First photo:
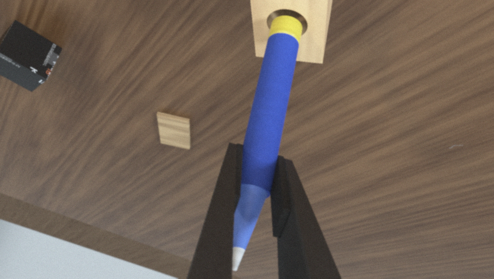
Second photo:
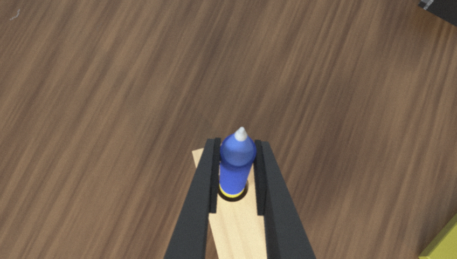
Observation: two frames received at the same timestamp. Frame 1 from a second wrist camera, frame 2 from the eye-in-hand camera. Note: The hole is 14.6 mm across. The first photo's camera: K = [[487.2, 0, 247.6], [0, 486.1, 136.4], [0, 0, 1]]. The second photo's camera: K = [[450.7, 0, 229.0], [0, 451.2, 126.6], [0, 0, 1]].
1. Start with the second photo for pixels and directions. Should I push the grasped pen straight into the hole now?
Yes. It's lined up and straight, so guide it straight in.
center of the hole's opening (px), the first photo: [287, 24]
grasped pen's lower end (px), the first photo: [287, 24]
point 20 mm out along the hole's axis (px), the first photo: [277, 69]
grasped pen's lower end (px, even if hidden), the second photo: [232, 185]
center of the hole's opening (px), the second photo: [232, 185]
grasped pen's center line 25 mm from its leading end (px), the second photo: [233, 174]
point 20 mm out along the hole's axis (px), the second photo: [233, 177]
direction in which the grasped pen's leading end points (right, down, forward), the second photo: [-0.02, 0.29, 0.96]
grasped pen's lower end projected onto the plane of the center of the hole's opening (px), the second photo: [232, 185]
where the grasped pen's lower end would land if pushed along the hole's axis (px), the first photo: [287, 24]
